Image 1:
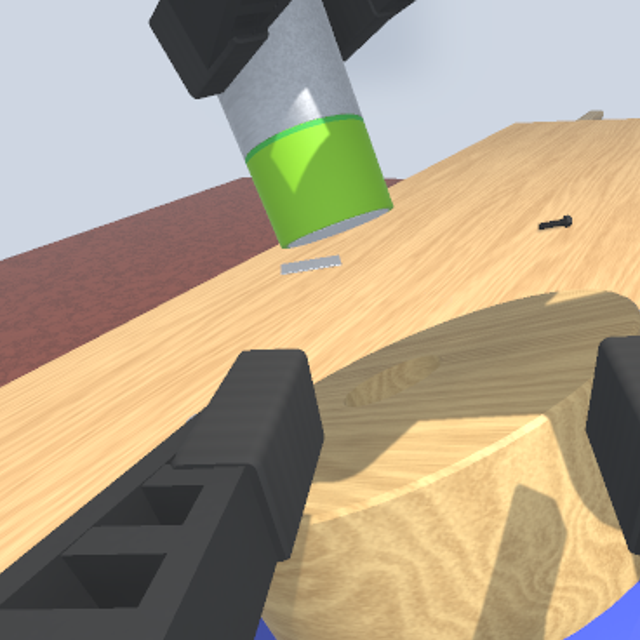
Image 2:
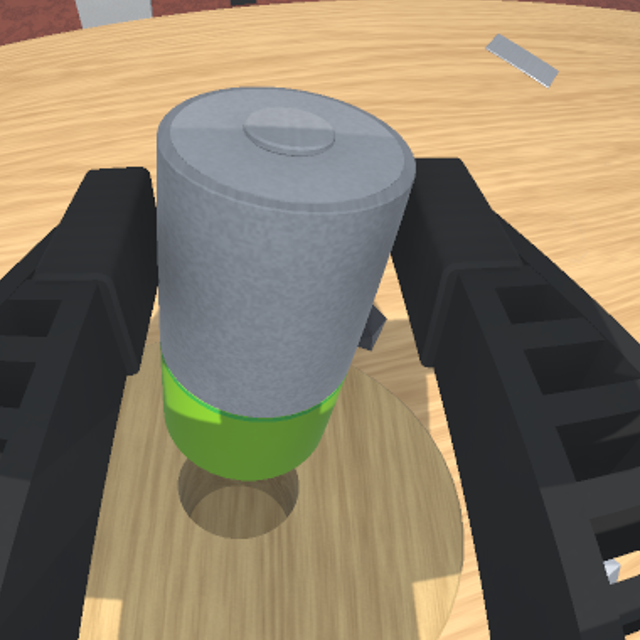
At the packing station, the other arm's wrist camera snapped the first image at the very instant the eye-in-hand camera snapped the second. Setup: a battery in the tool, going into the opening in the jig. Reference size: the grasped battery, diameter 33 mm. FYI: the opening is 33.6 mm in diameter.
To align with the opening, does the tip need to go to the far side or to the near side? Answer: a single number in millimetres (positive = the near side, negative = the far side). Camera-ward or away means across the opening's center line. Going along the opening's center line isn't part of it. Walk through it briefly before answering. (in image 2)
Image 2: tip at [245, 408], opening at [238, 483]
Image 1: tip at [338, 229], opening at [392, 379]
Let g be the gap along the axis, d the offset away from image 2's camera, and s the offset to the right in image 2
s ≈ 1.4 mm
In image 2 it looks 15.4 mm out along the axis: 0.43 g + 0.9 d - 0.01 s = 15.4
In image 1 it looks 43.9 mm out along the axis: 0.97 g + 0.19 d + 0.16 s = 43.9
Solving: g = 46.0 mm, d = -4.8 mm
Final answer: -4.8
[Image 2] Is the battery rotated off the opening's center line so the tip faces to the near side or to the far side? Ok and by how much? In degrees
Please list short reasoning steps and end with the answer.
If it were straight, the battery would be seen about 34° from end-on
It's seen about 33° from end-on
Its rear end leans 34 - 33 = 1° to the near side, so its tip points to the far side
Final answer: 1 deg to the far side
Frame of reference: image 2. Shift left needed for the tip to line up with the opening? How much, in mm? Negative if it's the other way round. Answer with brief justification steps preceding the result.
Tip at [245, 408], opening at [238, 483]
Gap along the axis ≈ 46.0 mm
Pushed straight in, it lands at [243, 499]
Its miss has a component of 5.2 px right
Scale that way ≈ 3.66 px/mm
Offset = 5.2 / 3.66 = 1.4 mm
Final answer: 1.4
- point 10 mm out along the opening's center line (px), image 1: [378, 350]
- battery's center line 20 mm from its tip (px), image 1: [309, 153]
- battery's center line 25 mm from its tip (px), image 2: [258, 328]
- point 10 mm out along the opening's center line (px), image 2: [238, 467]
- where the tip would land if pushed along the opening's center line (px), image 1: [406, 375]
